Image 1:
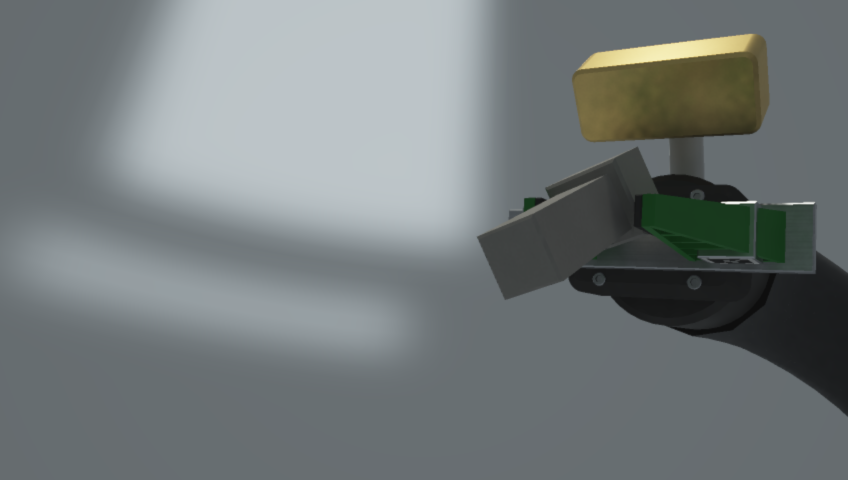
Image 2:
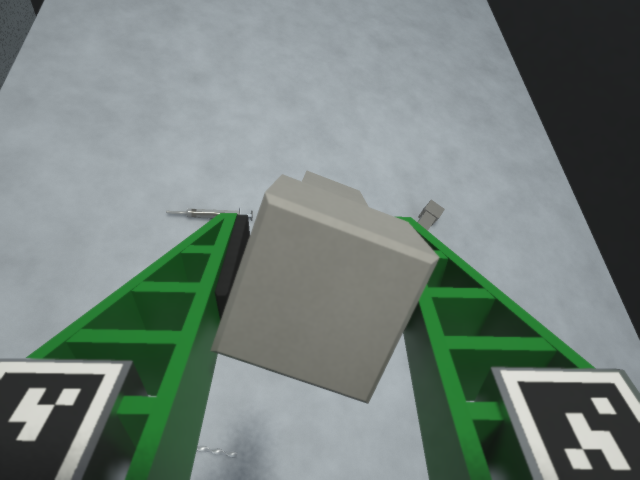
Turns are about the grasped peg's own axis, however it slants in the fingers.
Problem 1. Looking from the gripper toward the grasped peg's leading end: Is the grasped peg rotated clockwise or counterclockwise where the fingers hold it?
clockwise
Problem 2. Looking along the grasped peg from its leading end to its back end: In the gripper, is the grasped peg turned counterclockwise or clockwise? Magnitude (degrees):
19 degrees counterclockwise
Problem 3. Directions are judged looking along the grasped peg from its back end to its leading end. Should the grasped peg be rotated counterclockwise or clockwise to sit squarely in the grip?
counterclockwise
